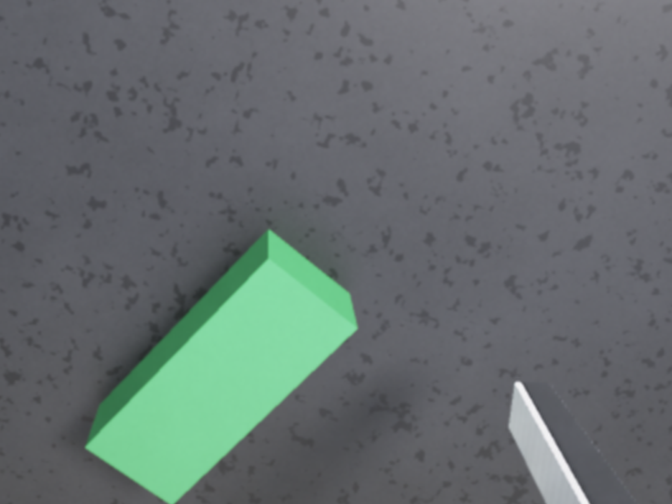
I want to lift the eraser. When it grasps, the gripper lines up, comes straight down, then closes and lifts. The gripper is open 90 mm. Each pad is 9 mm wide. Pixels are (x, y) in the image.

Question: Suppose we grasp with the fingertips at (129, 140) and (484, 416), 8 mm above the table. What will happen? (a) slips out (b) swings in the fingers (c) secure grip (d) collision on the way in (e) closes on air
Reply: c
